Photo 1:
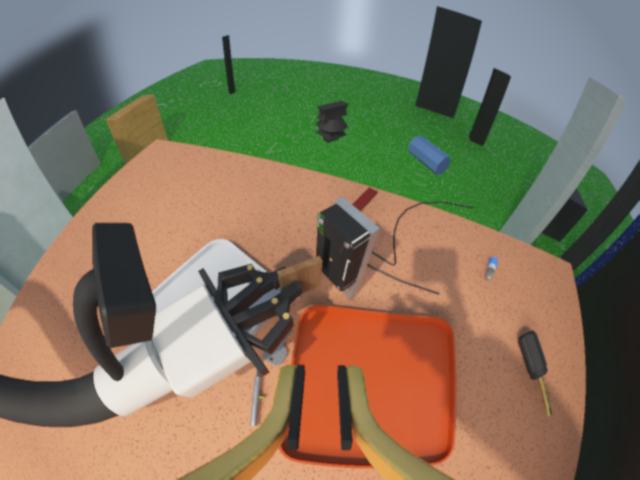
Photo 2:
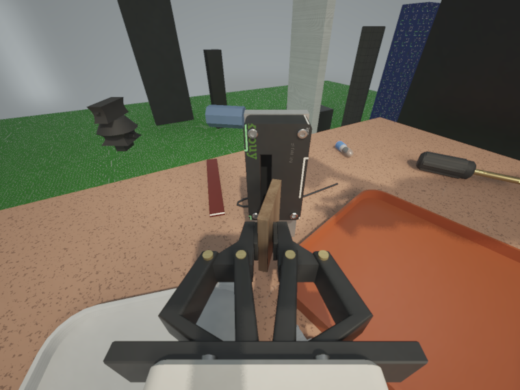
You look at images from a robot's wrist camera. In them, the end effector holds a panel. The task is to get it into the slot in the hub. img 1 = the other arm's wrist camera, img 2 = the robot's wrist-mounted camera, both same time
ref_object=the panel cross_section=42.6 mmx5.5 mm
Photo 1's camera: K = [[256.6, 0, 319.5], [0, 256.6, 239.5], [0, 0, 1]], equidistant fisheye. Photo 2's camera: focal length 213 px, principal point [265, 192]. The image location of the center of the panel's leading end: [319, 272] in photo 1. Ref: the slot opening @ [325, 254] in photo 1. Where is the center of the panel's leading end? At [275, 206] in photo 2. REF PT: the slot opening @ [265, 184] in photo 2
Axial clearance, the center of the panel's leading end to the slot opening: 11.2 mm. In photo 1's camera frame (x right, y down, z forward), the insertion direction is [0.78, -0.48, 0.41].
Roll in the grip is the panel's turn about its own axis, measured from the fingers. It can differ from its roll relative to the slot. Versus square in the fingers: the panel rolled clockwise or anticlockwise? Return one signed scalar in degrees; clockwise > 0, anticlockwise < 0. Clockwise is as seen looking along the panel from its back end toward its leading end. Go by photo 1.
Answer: 0
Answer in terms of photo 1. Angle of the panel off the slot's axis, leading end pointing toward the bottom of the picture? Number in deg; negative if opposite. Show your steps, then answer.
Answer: Leading end at [319, 272]
30 mm back along its center line: [287, 284]
If it were straight, that would be at [291, 291]
The difference has a component of 7.6 px toward the top of the picture
At about 1.22 px/mm, that's 7.6 / 1.22 = 6.2 mm
Its back end leans asin(6.2 / 30) = 12° that way, so its leading end points toward the bottom of the picture
=> +12
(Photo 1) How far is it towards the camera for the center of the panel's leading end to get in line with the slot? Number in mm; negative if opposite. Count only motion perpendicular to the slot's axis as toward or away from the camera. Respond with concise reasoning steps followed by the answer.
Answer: Photo 1: leading end at [319, 272], slot at [325, 254]
Photo 2: leading end at [275, 206], slot at [265, 184]
Let g be the gap along the axis, d the offset away from photo 1's camera, and s the offset downward in photo 1
s ≈ 10.0 mm
In photo 1 it looks 12.6 mm out along the axis: 0.92 g + 0.4 d - 0.01 s = 12.6
In photo 2 it looks 14.4 mm out along the axis: 0.57 g + 0.75 d + 0.35 s = 14.4
Solving: g = 11.2 mm, d = 6.0 mm
=> +6.0
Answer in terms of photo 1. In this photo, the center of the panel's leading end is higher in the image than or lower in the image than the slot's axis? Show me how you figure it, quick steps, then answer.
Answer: Leading end at [319, 272], slot at [325, 254]
Gap along the axis ≈ 11.2 mm
Pushed straight in, it lands at [330, 265]
Its miss has a component of 11.6 px toward the bottom of the picture
Scale that way ≈ 1.17 px/mm
Offset = 11.6 / 1.17 = 9.9 mm
=> lower
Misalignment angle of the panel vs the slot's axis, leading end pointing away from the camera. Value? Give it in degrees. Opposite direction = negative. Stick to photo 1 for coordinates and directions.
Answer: -6
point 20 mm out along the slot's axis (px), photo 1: [307, 266]
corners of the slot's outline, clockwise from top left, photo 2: [260, 154], [271, 154], [270, 209], [261, 209]
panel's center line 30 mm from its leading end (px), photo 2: [265, 240]
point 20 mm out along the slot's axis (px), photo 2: [265, 203]
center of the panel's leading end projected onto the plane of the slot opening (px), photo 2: [275, 195]
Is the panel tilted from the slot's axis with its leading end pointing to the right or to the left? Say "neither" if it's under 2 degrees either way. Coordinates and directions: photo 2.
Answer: right
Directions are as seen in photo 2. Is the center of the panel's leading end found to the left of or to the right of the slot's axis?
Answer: right
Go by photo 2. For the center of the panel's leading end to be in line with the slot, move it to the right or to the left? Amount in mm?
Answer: left, 6.1 mm
